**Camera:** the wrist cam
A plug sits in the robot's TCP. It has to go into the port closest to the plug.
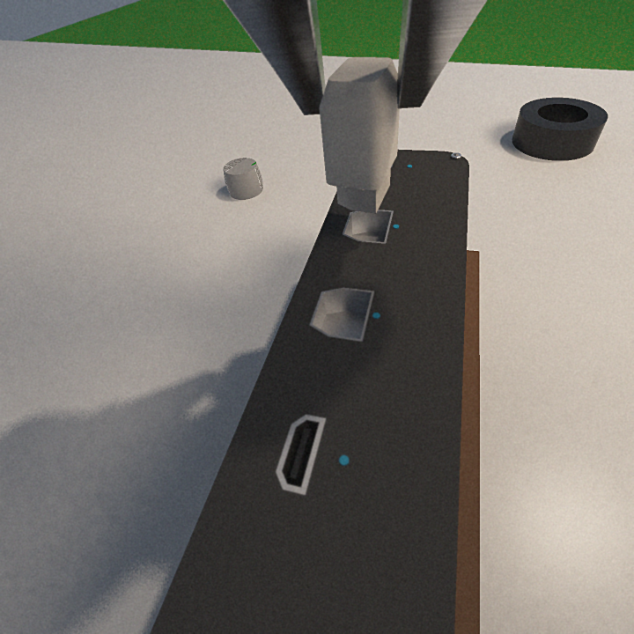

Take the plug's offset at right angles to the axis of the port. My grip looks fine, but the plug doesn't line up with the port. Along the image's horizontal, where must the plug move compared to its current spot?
To the right of it.
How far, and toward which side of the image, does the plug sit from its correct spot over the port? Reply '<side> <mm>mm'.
left 1.4mm
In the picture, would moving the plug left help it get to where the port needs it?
No
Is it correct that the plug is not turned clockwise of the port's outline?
No
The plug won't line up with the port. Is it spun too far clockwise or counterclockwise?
It's spun 7° too far clockwise.
